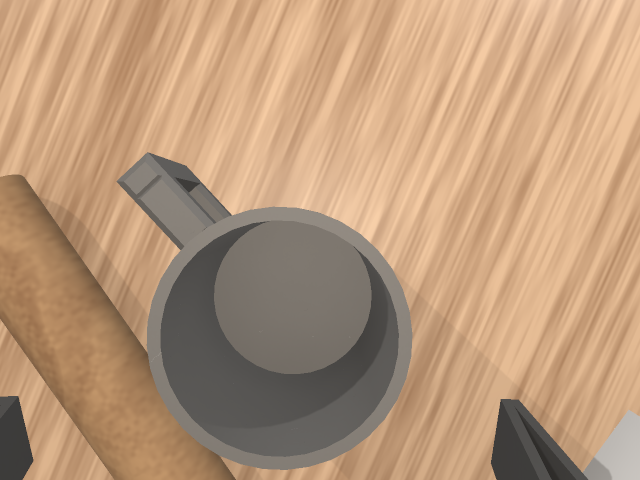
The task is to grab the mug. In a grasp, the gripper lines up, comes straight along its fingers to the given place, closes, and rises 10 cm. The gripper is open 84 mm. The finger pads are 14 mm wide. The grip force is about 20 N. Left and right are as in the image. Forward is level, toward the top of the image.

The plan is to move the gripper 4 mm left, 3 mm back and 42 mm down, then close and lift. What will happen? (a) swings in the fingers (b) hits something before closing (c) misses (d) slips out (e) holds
c
